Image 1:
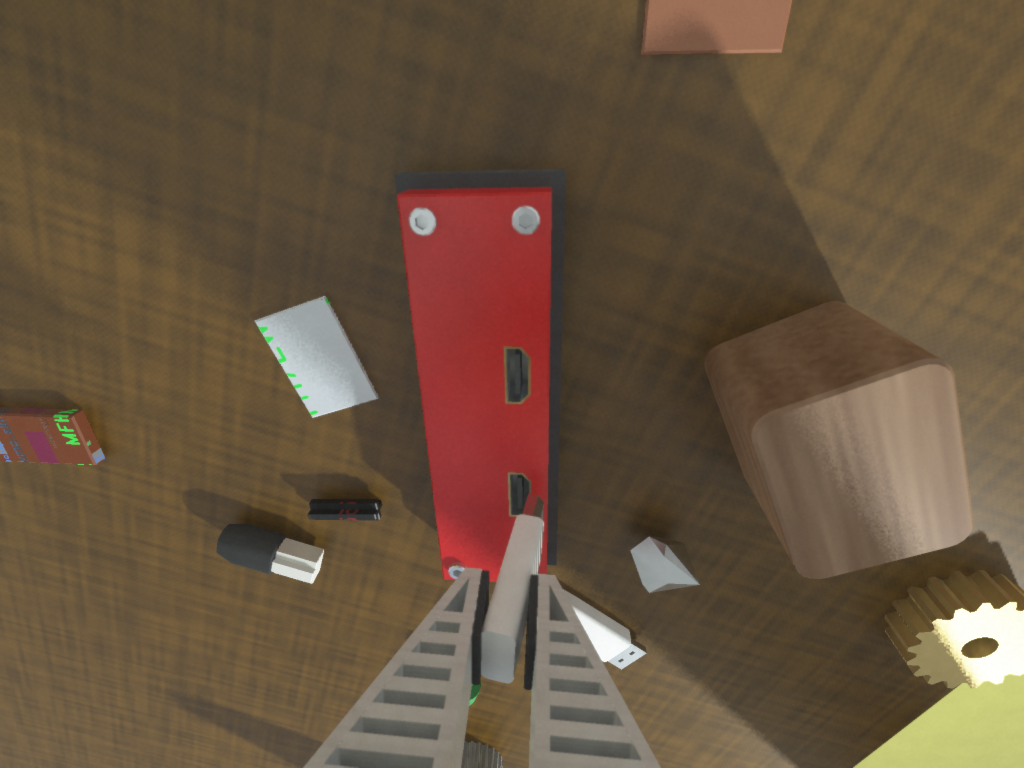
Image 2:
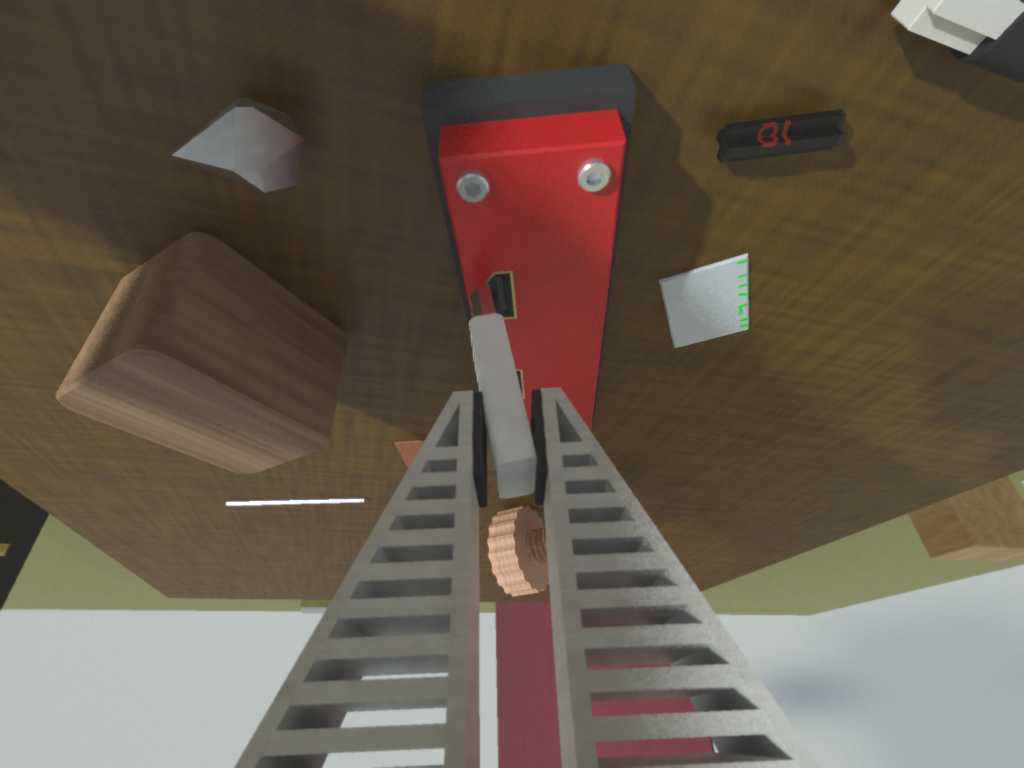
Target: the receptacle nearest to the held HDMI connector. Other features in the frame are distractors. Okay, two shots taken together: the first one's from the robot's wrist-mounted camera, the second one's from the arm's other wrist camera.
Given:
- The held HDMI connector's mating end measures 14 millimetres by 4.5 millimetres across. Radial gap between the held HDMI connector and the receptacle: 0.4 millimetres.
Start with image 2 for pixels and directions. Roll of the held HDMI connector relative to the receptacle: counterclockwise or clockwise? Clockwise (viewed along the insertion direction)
Clockwise

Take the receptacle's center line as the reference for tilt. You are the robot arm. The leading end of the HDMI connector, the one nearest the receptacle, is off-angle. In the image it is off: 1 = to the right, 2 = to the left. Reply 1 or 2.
2

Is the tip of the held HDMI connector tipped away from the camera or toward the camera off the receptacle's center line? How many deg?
Away, 1°

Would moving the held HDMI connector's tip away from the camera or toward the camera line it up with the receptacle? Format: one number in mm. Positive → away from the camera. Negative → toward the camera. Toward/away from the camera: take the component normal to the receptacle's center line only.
1.6

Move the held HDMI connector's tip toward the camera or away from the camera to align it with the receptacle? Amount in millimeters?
Away, 1.6 mm
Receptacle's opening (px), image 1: (519,495)
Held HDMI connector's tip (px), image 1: (535,513)
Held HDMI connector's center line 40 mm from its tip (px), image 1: (500,644)
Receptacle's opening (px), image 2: (501,296)
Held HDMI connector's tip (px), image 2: (481,309)
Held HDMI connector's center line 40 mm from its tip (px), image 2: (514,465)
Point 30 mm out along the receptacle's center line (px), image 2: (504,403)
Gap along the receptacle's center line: 5.3 mm
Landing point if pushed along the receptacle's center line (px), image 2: (481,292)
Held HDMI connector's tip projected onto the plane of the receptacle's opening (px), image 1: (535,501)
